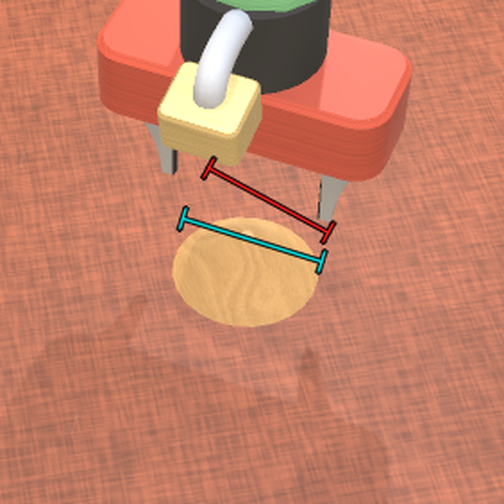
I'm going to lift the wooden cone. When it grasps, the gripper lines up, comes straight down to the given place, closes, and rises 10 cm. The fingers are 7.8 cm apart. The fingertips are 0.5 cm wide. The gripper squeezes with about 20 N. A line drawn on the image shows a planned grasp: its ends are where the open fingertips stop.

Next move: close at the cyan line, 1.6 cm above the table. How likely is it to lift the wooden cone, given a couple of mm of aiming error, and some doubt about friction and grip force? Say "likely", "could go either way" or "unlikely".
unlikely
